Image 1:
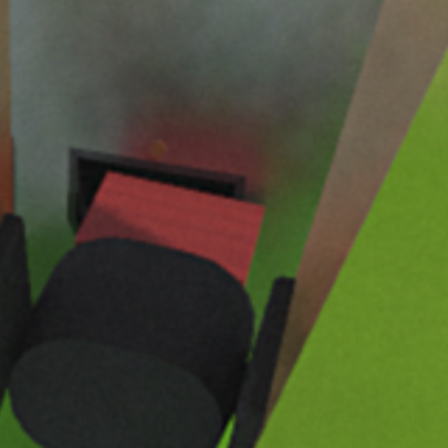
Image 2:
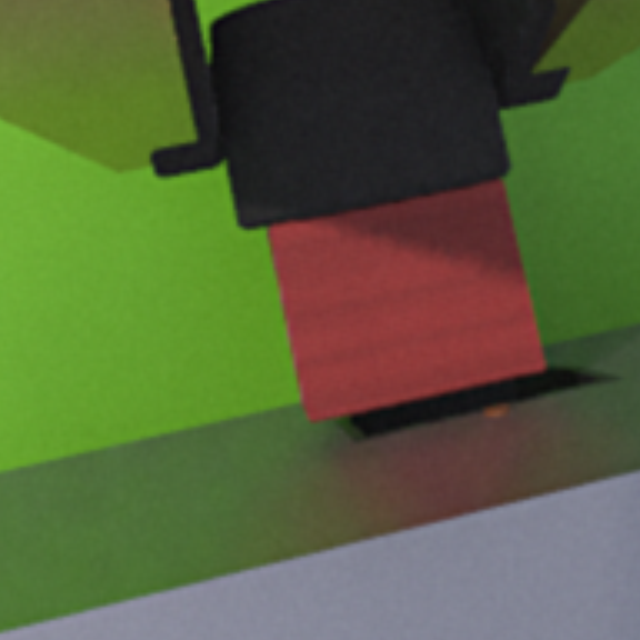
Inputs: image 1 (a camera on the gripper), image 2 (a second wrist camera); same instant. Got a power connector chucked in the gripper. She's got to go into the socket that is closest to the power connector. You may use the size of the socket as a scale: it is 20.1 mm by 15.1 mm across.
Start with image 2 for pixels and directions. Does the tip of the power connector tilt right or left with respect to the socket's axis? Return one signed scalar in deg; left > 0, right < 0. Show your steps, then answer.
Tip at (413, 385)
30 mm back along its center line: (342, 49)
If it were straight, that would be at (342, 49)
The difference has a component of 0.0 px left
At about 11.24 px/mm, that's 0.0 / 11.24 = 0.0 mm
Its back end leans asin(0.0 / 30) = 0° that way
Answer: 0
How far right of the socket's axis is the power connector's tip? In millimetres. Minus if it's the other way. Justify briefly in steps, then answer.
Tip at (413, 385), socket at (462, 396)
Gap along the axis ≈ 1.8 mm
Pushed straight in, it lands at (418, 405)
Its miss has a component of 45.1 px left
Scale that way ≈ 11.59 px/mm
Offset = 45.1 / 11.59 = 3.9 mm
Answer: -3.9
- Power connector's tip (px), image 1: (176, 239)
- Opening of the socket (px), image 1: (150, 222)
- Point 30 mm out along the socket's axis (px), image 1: (91, 366)
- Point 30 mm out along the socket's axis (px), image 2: (389, 59)
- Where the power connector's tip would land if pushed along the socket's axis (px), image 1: (179, 231)
